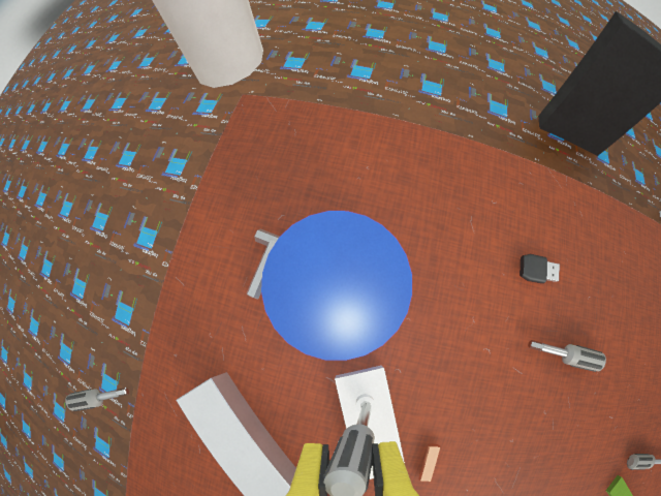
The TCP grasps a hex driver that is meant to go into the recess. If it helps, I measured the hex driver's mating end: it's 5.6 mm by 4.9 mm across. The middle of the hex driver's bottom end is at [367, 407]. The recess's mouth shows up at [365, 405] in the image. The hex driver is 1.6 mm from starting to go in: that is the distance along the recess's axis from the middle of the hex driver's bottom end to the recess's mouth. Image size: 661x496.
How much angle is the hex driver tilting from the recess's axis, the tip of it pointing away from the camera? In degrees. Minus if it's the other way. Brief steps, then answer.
Tip at [367, 407]
50 mm back along its center line: [354, 453]
If it were straight, that would be at [374, 440]
The difference has a component of 9.4 px farther from the camera
At about 2.23 px/mm, that's 9.4 / 2.23 = 4.2 mm
Its tail end leans asin(4.2 / 50) = 5° that way, so its tip points closer to the camera
=> -5

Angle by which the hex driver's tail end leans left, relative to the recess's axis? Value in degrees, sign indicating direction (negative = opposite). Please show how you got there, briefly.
Tip at [367, 407]
50 mm back along its center line: [354, 453]
If it were straight, that would be at [374, 440]
The difference has a component of 23.0 px left
At about 2.61 px/mm, that's 23.0 / 2.61 = 8.8 mm
Its tail end leans asin(8.8 / 50) = 10° that way, so its tip points right
=> +10

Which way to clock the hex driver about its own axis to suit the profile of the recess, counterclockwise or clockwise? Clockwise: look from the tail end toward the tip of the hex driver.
counterclockwise

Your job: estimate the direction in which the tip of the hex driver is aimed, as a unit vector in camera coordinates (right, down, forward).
[0.20, 0.11, 0.97]

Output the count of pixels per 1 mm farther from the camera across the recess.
1.7

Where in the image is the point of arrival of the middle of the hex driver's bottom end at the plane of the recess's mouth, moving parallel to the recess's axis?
[366, 406]

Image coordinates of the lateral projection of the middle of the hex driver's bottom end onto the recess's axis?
[365, 406]
